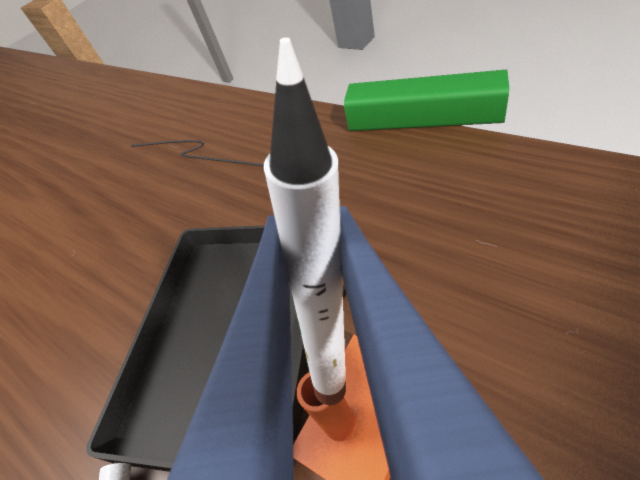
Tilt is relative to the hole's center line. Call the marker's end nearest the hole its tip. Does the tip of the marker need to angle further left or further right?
Further right

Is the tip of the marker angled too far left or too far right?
Too far left

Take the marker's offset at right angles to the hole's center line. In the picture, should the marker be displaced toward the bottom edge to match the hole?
No

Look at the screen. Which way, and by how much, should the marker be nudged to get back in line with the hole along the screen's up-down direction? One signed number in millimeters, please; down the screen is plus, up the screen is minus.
-5.2 mm

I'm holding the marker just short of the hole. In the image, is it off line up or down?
down

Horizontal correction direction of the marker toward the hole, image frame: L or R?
L
